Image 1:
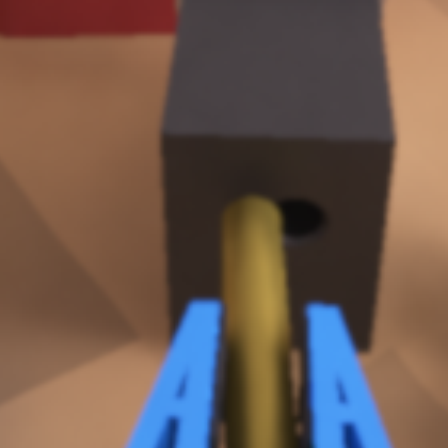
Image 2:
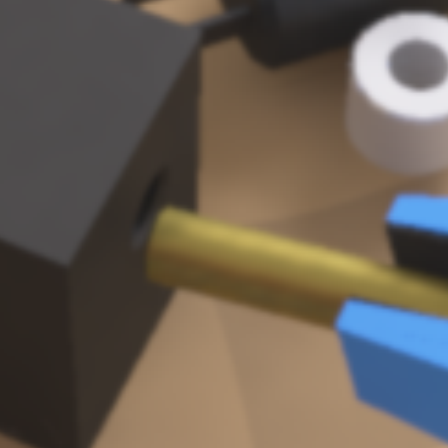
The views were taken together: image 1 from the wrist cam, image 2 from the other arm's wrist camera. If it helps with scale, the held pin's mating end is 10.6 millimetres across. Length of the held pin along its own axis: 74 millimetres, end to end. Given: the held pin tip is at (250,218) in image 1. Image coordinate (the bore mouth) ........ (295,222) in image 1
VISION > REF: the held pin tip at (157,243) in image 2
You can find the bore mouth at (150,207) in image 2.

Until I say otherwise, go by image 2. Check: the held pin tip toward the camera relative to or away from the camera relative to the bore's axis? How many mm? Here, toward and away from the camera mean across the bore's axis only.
9 mm toward

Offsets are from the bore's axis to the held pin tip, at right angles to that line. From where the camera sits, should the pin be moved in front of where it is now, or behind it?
behind

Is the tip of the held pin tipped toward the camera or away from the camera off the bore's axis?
away

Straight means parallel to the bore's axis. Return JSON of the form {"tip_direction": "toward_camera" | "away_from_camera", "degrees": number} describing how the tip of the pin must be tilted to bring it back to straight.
{"tip_direction": "toward_camera", "degrees": 4.5}

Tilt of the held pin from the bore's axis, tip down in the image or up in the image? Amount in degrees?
6.7 degrees down
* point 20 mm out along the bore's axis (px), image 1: (295,305)
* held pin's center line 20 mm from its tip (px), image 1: (254,294)
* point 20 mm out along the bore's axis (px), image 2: (276,257)
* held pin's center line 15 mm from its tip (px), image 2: (257,270)
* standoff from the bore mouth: 5 mm
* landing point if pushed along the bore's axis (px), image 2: (124,230)
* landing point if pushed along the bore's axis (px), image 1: (251,198)

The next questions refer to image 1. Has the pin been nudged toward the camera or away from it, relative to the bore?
Toward it

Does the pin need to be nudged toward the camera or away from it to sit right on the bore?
Away from it
